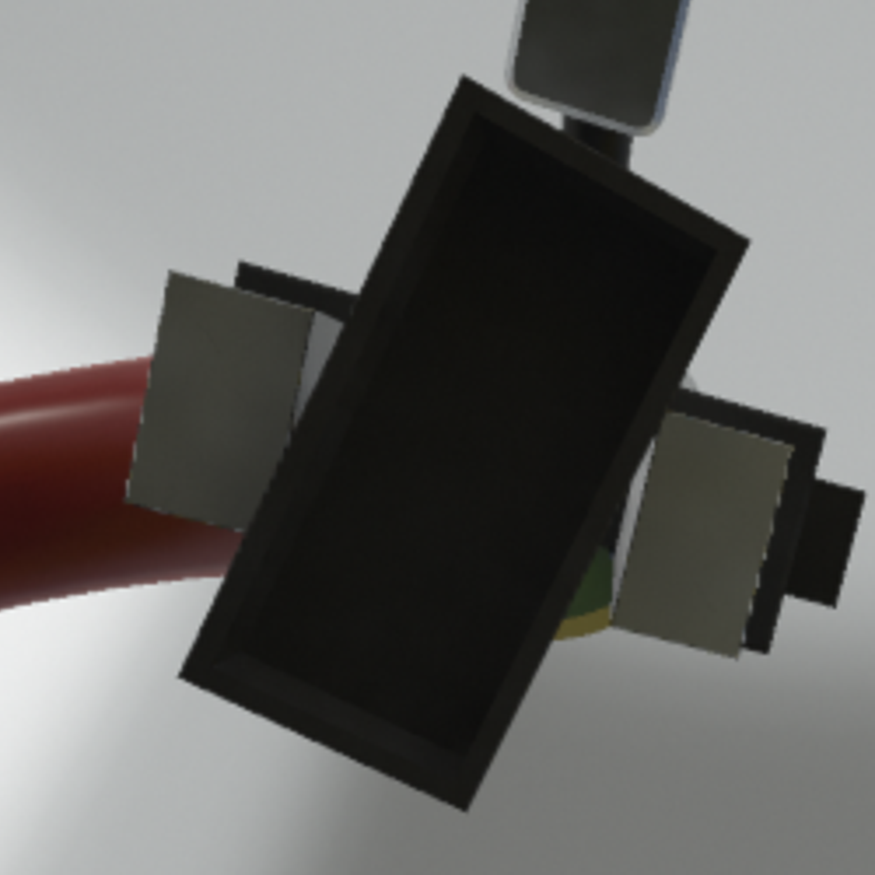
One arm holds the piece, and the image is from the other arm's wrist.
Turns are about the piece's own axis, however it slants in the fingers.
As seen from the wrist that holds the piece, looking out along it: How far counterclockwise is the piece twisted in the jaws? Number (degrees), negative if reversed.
13
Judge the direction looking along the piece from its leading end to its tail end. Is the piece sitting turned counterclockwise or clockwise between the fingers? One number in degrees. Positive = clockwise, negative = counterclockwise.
13
